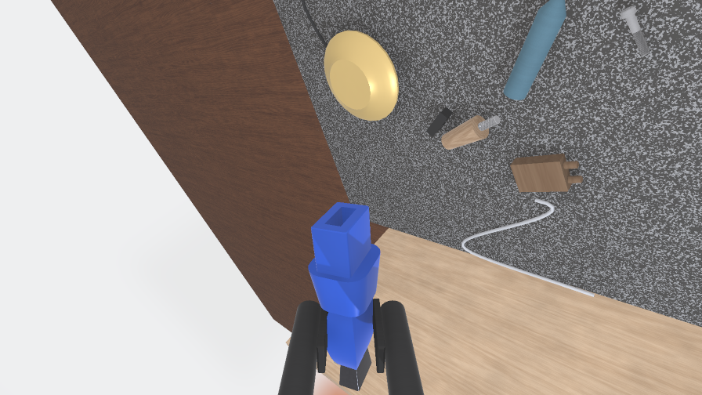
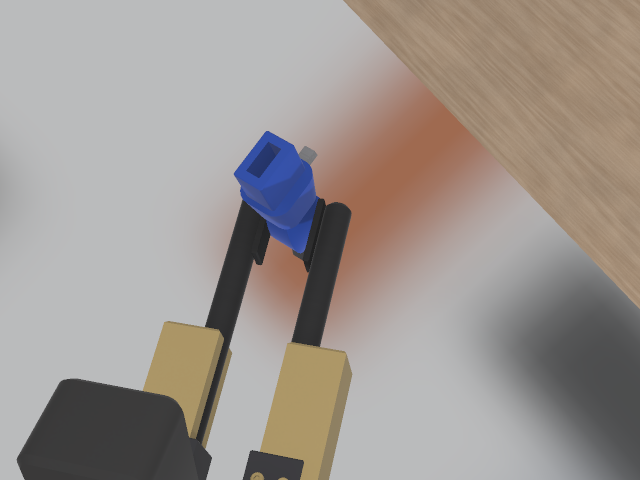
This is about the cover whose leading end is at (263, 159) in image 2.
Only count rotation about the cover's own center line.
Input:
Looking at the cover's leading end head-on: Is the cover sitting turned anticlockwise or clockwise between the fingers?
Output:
clockwise
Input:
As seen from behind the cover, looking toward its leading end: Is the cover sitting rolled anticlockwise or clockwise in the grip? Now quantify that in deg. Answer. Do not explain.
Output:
anticlockwise, 24 degrees
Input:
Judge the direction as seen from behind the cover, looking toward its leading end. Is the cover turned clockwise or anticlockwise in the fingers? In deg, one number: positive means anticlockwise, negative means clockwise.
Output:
24
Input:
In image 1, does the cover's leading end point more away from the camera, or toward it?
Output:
toward
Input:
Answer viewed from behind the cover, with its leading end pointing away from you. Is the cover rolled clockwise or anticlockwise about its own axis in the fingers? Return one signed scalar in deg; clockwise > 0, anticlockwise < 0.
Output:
-24
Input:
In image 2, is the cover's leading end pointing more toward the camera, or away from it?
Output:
toward
